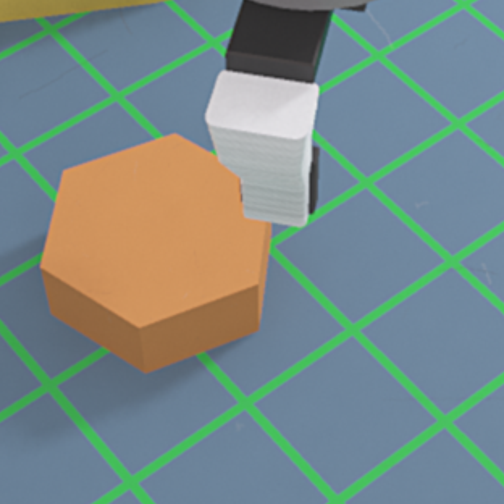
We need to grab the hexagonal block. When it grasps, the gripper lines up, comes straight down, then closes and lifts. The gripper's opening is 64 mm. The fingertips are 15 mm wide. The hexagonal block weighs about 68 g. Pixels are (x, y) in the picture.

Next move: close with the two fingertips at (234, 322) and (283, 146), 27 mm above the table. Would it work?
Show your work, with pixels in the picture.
Way in: clear.
Between the pads: nothing. They close 4 mm short of it.
Answer: No
